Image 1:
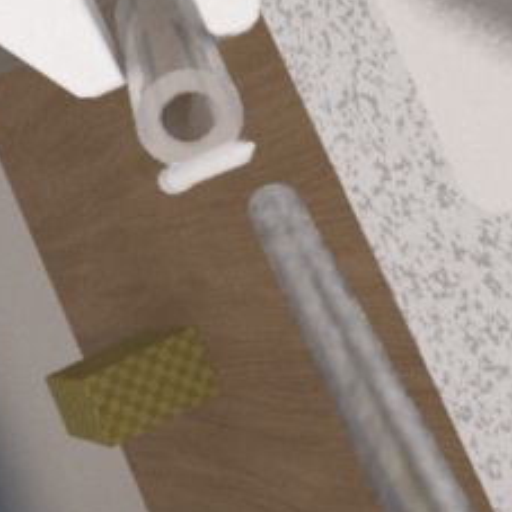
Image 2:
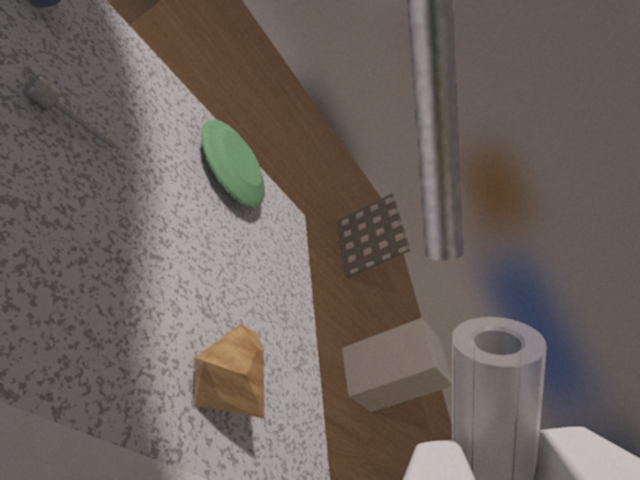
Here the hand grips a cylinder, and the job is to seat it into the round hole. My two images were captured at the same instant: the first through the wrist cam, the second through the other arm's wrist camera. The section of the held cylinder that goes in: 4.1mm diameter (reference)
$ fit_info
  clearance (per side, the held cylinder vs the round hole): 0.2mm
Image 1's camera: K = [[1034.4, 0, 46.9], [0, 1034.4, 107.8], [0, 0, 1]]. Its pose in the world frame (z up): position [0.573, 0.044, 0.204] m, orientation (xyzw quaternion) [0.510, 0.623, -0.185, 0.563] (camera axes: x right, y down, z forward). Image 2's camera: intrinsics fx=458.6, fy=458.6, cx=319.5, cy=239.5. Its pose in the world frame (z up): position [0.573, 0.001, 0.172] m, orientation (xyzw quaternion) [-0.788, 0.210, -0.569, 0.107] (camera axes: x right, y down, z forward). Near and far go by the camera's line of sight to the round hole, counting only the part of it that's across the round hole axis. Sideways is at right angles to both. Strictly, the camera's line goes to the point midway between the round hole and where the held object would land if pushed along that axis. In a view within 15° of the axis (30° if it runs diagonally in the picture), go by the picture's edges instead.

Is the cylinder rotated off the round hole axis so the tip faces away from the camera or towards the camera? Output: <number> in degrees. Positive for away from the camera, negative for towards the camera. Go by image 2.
-2
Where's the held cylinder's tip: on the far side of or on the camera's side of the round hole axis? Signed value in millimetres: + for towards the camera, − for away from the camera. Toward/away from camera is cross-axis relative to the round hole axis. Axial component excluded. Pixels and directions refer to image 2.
-5.0
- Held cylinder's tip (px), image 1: [274, 206]
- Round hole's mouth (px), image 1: [189, 119]
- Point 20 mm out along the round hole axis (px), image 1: [228, 239]
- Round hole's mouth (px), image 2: [497, 339]
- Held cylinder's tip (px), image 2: [444, 253]
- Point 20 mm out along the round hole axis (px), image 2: [505, 137]
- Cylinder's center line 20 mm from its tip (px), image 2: [432, 55]
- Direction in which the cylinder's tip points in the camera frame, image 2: [0.13, 0.94, 0.30]
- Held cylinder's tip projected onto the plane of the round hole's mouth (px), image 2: [444, 311]
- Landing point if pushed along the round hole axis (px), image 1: [257, 167]
